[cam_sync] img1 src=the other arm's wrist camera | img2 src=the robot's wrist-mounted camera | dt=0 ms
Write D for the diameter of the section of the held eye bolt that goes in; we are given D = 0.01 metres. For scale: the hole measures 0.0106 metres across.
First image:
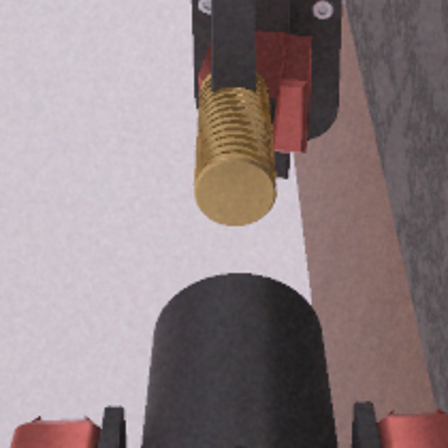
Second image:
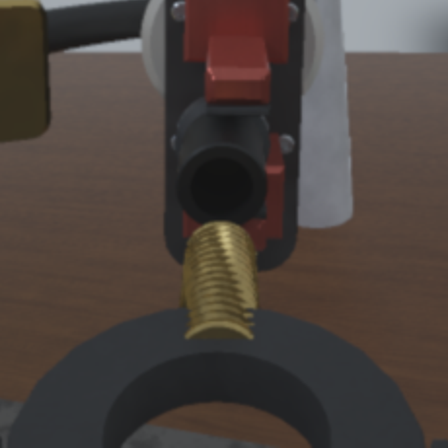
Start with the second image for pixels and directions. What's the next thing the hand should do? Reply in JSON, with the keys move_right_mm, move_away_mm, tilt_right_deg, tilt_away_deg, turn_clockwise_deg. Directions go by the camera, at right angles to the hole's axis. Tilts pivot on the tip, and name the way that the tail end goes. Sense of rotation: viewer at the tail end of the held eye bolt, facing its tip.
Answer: {"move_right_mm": 0.1, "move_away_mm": 0.0, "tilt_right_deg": 0, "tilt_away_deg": 0, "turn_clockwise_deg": 0}
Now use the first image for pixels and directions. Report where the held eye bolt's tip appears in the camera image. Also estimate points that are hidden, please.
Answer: (235, 194)
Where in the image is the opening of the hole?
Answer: (237, 337)
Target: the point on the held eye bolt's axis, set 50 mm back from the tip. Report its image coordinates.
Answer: (232, 12)
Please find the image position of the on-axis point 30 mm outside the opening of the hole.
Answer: (234, 148)
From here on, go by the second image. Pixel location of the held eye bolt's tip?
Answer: (220, 252)
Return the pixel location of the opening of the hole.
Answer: (221, 187)
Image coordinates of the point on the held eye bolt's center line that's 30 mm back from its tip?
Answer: (217, 413)
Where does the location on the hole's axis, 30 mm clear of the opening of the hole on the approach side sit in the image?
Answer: (220, 292)
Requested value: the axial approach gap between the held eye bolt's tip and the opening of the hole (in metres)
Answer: 0.0207 m
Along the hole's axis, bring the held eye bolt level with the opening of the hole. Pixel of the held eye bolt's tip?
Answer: (221, 187)
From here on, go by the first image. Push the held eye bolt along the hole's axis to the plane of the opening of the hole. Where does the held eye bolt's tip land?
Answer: (237, 337)
